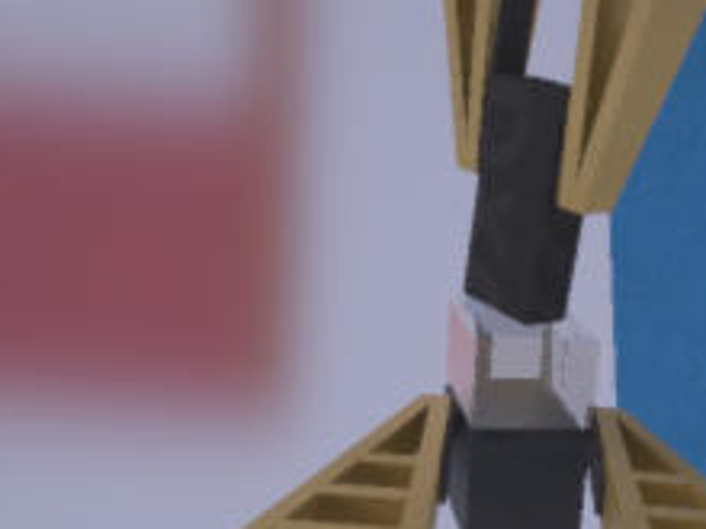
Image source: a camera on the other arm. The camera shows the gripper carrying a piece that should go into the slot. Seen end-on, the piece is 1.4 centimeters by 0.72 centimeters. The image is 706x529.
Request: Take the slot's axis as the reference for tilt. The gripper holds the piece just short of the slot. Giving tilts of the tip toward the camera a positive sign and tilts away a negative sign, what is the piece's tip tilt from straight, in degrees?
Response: -3°

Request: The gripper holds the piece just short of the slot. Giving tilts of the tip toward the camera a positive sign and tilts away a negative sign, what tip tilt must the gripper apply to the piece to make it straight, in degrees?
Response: +3°

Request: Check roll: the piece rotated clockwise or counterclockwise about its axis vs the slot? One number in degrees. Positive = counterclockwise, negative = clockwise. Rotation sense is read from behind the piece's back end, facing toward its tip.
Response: 29

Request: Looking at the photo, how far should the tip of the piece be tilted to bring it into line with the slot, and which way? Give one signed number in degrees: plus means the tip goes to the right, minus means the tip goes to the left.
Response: 5°

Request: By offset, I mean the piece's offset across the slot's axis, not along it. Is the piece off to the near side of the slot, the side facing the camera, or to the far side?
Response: near

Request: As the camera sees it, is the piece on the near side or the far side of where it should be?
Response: the near side

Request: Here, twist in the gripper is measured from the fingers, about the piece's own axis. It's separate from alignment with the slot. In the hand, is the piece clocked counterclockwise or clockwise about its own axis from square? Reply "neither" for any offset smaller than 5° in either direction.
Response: neither
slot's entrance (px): (520, 316)
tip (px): (512, 308)
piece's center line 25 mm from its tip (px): (543, 116)
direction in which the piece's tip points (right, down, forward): [-0.14, 0.89, 0.43]
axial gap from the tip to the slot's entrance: 2.0 mm
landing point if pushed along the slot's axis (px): (511, 322)
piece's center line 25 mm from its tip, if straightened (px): (526, 113)
